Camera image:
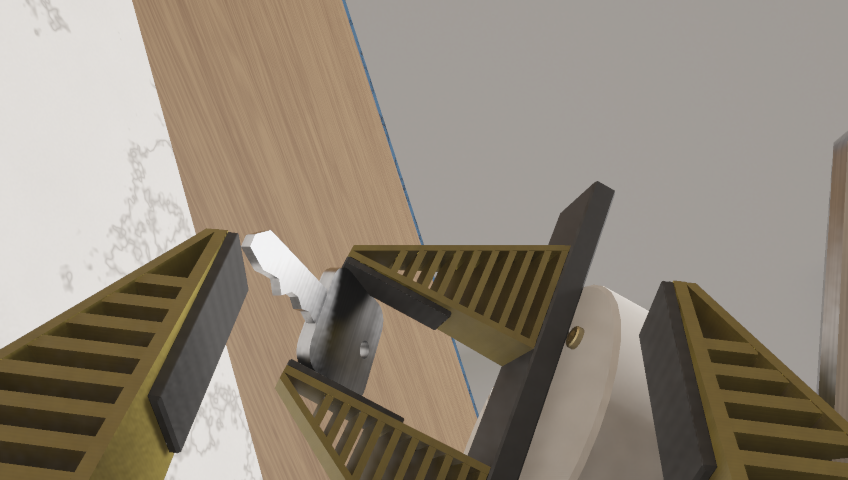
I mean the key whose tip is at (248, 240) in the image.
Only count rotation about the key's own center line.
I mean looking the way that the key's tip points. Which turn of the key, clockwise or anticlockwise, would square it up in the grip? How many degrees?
anticlockwise, 10 deg
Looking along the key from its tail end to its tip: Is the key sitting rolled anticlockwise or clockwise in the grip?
clockwise
